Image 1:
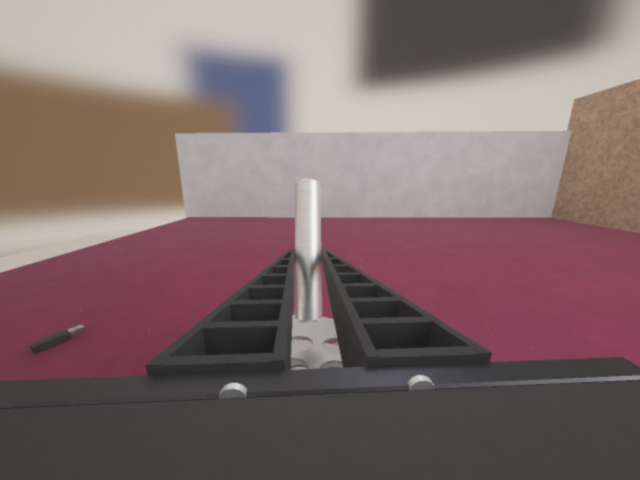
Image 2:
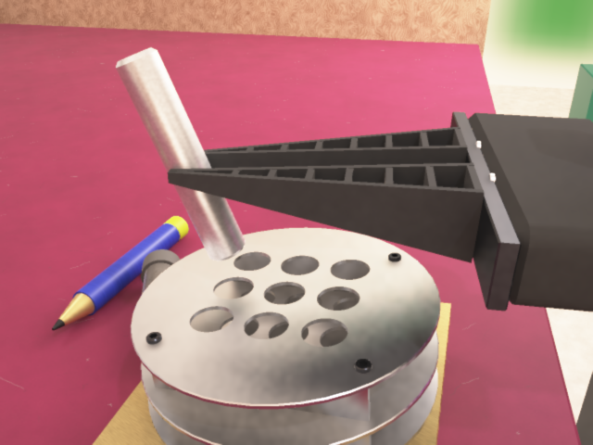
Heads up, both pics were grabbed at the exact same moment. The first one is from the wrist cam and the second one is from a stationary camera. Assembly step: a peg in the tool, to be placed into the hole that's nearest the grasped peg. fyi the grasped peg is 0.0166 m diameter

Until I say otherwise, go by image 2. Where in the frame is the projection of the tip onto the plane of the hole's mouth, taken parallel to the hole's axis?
[233, 280]

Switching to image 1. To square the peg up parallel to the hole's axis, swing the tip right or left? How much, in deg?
0°

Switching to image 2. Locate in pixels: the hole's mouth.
[233, 287]

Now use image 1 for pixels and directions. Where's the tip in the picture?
[308, 320]

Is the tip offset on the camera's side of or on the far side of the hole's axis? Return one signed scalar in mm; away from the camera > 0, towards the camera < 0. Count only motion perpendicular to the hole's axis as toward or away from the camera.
1.7

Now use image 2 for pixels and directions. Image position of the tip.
[228, 252]

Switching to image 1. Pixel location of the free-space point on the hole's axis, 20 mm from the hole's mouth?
[298, 312]

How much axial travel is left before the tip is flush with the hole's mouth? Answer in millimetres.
13.9 mm

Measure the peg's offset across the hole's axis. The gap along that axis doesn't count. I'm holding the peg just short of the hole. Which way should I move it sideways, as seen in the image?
Left.

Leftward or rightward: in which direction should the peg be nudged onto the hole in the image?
Leftward

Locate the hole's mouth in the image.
[298, 343]

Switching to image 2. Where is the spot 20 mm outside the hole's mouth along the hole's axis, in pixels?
[227, 246]

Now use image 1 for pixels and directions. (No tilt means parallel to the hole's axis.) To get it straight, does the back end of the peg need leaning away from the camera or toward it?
Toward the camera

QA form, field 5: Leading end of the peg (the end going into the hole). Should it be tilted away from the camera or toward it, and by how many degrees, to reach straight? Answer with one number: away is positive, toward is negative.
17°

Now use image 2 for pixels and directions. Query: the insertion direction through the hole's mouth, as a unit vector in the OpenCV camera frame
[0.08, 0.90, 0.43]

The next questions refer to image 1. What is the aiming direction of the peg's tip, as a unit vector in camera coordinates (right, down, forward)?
[0.01, 0.99, -0.13]

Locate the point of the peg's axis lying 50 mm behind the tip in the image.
[308, 238]

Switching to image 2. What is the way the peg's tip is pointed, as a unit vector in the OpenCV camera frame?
[0.36, 0.86, 0.36]

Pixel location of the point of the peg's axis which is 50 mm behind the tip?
[177, 145]

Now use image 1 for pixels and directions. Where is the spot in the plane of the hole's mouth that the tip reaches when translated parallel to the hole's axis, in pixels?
[308, 341]

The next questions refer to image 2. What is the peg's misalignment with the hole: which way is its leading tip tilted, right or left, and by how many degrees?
Right, 16 degrees

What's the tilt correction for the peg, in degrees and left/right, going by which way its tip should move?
16° left
